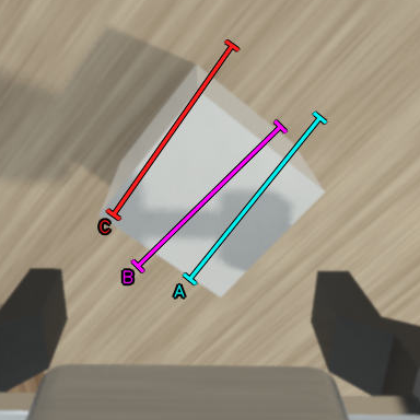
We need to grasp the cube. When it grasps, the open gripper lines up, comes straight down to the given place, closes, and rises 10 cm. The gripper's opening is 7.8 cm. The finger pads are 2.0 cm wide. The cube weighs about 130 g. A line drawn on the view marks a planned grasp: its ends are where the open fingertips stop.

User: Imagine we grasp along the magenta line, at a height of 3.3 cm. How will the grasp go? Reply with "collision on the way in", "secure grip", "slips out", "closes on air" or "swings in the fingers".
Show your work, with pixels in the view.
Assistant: Open fingertips: (137, 266) and (280, 126)
Way in: clear.
The fingers overlap it by 2.0 cm from their tips.
Width at the pads: 5.2 cm
Once gripped, the pads press on it head-on.
Weight: about 130 g
Center of mass: (207, 174), 0.4 cm horizontally from the middle of where it's gripped
The pads can hold that.
Answer: secure grip
